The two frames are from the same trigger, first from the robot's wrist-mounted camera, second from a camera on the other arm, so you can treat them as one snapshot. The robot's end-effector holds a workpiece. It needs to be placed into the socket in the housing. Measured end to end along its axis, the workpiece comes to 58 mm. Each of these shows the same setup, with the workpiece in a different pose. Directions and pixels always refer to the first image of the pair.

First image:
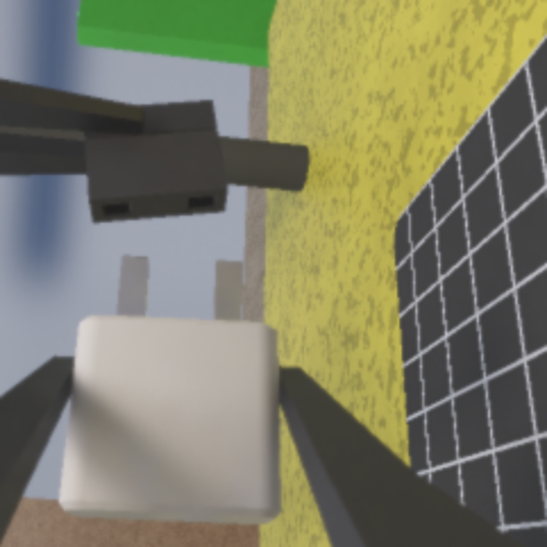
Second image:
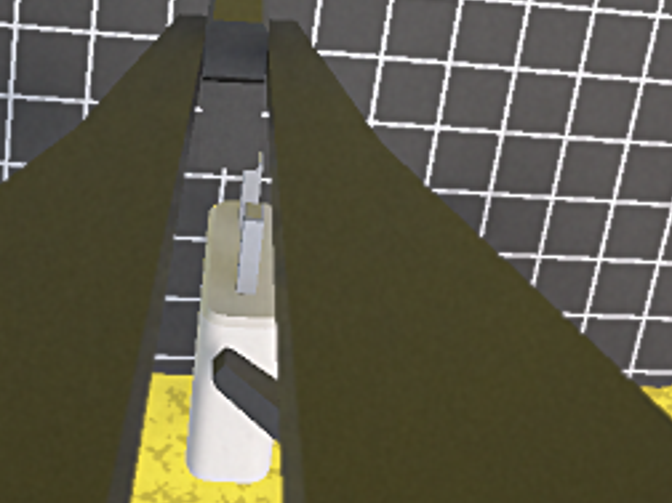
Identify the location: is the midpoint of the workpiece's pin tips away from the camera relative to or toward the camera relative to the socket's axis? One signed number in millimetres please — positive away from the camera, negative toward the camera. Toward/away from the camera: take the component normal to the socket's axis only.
-5.6
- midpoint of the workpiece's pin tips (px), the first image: [182, 261]
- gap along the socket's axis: 19.9 mm

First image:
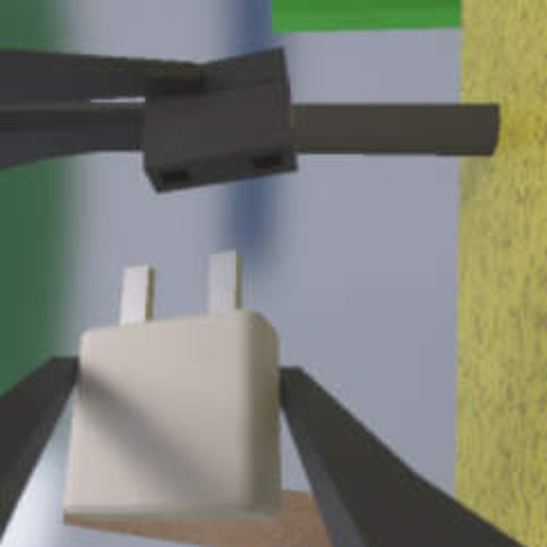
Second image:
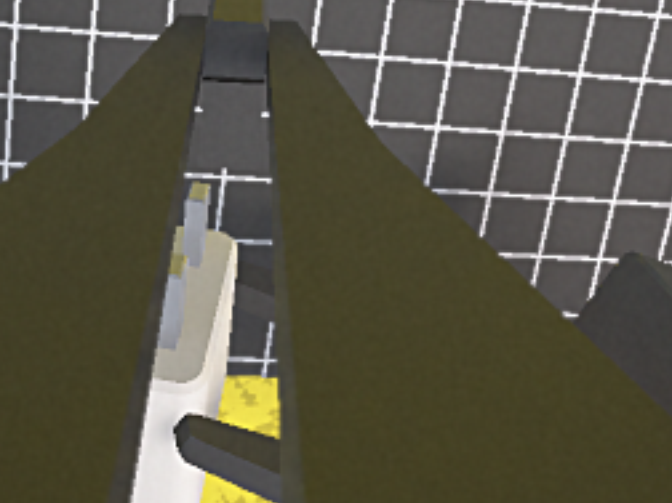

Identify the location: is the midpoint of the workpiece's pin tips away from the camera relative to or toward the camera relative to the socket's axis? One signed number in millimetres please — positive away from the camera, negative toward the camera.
10.0
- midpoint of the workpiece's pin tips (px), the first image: [182, 261]
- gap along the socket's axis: 18.8 mm

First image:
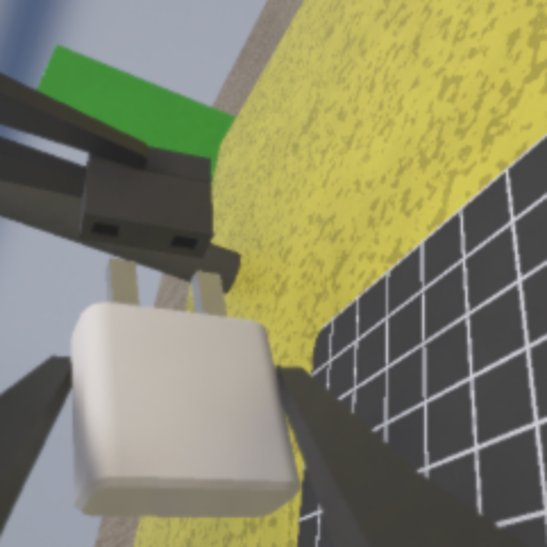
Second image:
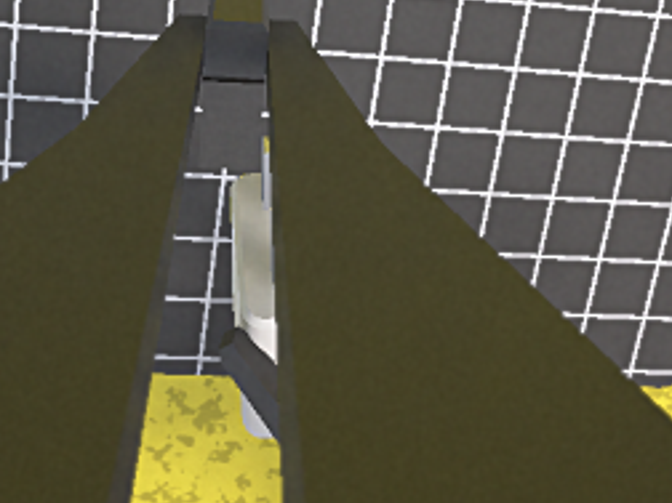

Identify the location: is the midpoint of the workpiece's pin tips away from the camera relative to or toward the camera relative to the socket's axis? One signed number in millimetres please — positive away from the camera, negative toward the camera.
-9.8
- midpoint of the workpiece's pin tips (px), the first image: [163, 270]
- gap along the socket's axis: 18.1 mm

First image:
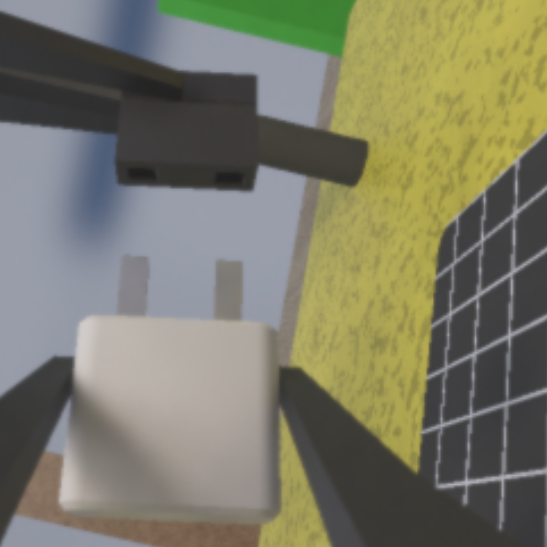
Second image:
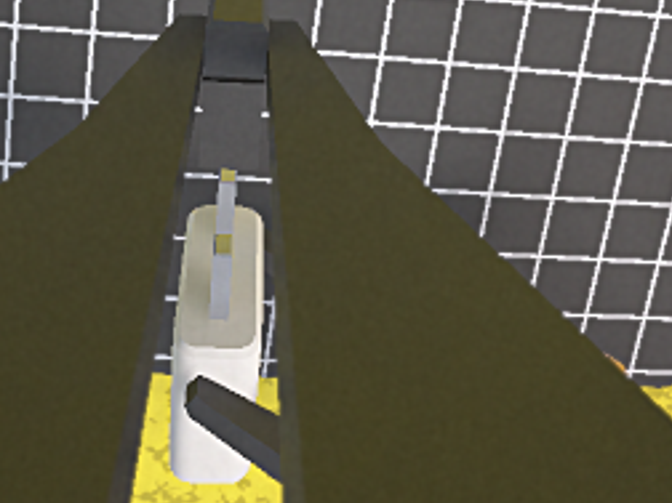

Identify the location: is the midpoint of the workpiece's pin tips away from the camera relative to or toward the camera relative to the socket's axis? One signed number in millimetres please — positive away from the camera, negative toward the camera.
0.0
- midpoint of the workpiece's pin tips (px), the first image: [182, 261]
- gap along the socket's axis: 23.9 mm
